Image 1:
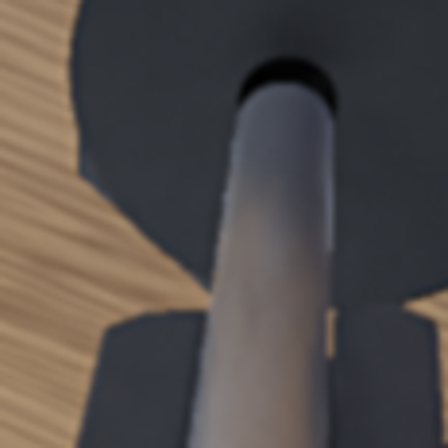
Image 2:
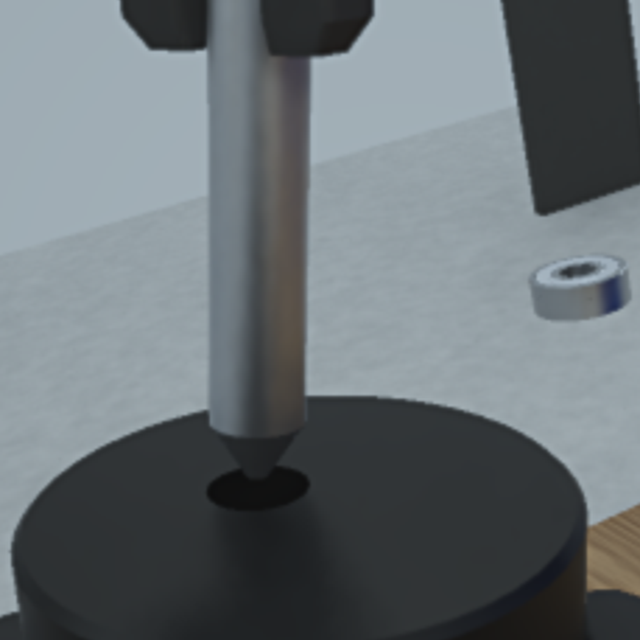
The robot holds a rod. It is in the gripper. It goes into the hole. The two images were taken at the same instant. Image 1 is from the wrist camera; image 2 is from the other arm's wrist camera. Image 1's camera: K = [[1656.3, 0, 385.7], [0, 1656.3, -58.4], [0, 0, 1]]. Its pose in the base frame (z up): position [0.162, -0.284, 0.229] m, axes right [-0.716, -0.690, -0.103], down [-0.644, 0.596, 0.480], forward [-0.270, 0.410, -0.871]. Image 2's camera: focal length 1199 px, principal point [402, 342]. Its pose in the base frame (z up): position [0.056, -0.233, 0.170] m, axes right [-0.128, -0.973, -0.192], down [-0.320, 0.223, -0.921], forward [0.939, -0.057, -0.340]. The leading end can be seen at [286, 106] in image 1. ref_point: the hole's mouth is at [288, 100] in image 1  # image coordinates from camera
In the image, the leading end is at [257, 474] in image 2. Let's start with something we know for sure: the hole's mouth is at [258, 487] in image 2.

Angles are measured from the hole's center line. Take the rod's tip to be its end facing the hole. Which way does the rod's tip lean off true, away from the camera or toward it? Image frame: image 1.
Away

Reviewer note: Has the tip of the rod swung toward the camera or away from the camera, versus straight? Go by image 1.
The tip has swung 5° away from the camera.
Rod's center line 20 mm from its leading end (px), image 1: [275, 242]
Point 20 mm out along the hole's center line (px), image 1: [272, 262]
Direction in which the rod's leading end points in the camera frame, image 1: [-0.03, -0.29, 0.96]
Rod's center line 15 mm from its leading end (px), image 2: [258, 252]
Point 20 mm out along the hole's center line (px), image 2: [235, 190]
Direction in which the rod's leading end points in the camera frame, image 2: [-0.04, 0.96, 0.27]
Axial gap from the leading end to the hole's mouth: 0.9 mm
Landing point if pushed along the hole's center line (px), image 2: [257, 486]
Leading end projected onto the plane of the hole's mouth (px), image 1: [287, 100]
